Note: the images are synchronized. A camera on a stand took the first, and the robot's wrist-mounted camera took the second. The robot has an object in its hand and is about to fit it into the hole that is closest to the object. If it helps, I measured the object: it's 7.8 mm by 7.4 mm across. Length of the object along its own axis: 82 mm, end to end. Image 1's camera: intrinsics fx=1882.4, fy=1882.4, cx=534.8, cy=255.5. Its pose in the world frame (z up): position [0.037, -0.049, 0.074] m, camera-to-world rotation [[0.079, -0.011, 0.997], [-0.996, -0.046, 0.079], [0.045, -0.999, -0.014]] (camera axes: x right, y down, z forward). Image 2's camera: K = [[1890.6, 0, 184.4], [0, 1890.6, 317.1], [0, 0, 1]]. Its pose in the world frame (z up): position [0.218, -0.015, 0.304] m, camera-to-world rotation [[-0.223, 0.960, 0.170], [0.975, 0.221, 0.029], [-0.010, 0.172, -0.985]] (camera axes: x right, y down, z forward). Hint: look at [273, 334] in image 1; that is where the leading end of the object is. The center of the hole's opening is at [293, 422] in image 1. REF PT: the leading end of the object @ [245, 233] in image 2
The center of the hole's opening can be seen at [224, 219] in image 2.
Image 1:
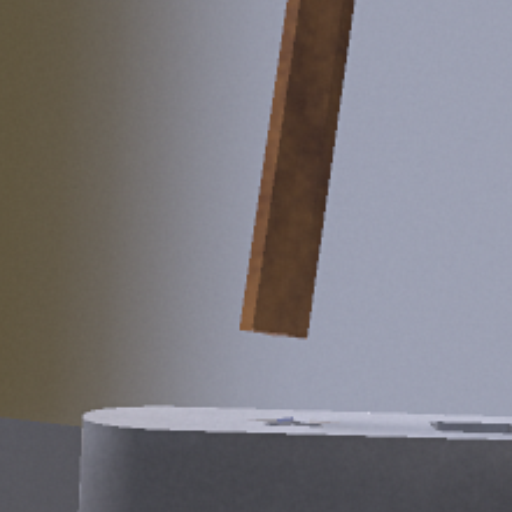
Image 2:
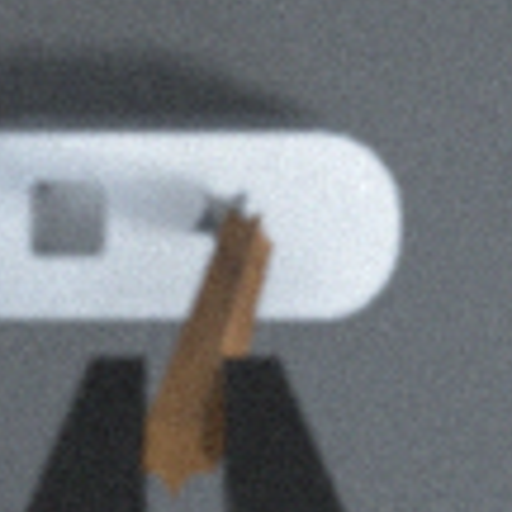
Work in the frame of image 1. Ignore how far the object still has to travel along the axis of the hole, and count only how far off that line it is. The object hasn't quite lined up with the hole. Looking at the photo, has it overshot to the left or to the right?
It has overshot to the left.
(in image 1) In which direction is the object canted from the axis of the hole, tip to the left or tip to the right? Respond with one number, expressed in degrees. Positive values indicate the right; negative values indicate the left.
-6
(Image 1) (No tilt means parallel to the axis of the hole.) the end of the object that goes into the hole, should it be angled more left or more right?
right
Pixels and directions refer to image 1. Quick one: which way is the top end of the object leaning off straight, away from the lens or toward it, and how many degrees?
Away from the lens, 7°
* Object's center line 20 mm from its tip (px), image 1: [298, 162]
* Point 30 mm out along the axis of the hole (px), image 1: [305, 158]
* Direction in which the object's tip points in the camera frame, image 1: [-0.13, 0.99, -0.12]
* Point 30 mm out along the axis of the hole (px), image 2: [226, 250]
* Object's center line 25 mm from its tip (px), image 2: [228, 285]
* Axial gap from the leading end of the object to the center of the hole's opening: 9.9 mm
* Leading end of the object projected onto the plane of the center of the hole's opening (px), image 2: [244, 224]
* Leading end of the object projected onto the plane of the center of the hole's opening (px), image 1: [269, 420]
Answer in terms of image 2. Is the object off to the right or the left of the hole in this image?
The right
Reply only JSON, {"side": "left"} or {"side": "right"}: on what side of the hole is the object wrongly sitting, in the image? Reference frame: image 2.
{"side": "right"}
